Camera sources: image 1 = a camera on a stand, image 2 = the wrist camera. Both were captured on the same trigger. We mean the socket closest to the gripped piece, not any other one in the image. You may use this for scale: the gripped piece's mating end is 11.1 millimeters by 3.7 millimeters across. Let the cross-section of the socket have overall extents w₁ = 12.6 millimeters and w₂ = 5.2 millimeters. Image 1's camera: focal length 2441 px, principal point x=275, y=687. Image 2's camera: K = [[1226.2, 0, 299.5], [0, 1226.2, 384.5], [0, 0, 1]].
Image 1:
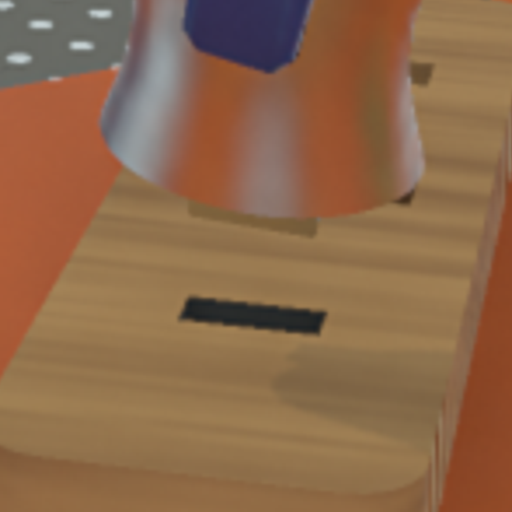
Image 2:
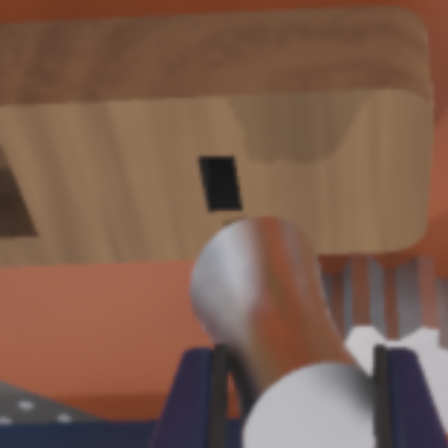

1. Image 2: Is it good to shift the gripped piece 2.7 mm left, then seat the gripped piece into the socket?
Not yet. Swing the gripped piece's tail end 18° left and 7° away from the camera, pivoting on its tip. Then make that move, and guide it straight in.
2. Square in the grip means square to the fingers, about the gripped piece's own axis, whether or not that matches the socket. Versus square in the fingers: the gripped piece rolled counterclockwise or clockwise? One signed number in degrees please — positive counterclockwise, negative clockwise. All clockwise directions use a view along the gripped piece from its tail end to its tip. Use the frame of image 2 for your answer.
4
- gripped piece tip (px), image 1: x=255, y=213
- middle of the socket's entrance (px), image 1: x=253, y=315
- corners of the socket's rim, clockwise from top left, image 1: x=188, y=295, x=327, y=311, x=319, y=336, x=177, y=320
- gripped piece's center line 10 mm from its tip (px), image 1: x=263, y=120
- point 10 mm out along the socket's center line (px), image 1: x=258, y=208
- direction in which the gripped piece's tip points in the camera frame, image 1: [-0.07, 0.61, 0.79]
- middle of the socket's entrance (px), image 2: x=220, y=184
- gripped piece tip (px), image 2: x=238, y=243
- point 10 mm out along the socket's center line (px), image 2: x=219, y=241
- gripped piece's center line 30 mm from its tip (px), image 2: x=308, y=414
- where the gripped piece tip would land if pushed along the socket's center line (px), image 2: x=239, y=182
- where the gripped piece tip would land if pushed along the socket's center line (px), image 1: x=250, y=328
